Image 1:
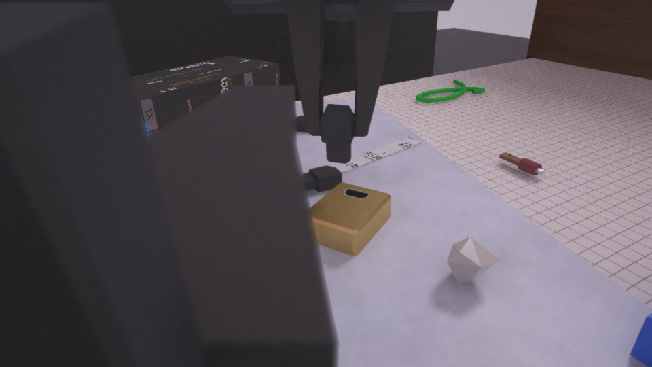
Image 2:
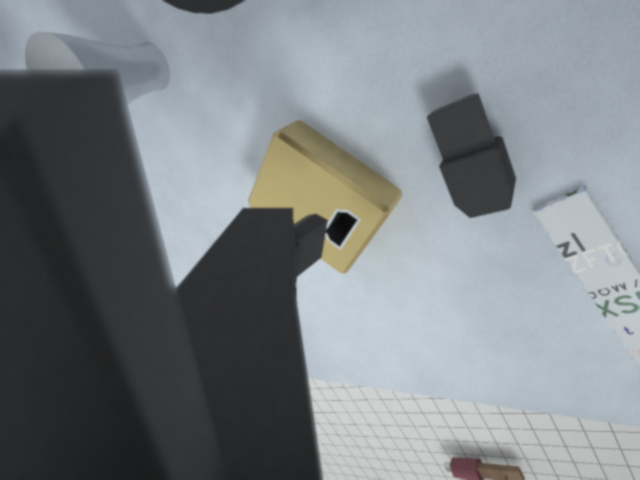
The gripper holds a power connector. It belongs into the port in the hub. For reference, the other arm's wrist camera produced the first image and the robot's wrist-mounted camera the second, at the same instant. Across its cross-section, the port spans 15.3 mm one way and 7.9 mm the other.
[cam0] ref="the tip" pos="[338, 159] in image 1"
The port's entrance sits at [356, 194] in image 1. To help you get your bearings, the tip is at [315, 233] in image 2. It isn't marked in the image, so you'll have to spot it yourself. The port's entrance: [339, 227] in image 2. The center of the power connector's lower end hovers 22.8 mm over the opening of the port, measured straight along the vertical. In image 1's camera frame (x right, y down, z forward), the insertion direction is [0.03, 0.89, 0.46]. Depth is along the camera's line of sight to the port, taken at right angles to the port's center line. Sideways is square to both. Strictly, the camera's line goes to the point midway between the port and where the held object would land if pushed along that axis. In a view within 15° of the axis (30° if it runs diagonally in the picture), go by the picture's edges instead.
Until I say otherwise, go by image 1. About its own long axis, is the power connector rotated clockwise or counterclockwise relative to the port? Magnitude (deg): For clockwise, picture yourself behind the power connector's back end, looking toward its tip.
Counterclockwise, 17°
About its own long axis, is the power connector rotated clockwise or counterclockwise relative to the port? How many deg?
Counterclockwise, 17°
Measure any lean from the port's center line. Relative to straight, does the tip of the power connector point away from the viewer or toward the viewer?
away
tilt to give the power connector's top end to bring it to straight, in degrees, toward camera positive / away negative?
-10°
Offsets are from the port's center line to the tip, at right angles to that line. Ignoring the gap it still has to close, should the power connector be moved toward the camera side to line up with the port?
Yes
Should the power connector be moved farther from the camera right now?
No
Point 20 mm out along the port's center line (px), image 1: [356, 165]
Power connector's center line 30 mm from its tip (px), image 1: [337, 116]
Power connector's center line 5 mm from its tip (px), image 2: [305, 240]
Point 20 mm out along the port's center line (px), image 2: [314, 256]
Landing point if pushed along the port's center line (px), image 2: [345, 202]
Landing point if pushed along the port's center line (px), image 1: [339, 192]
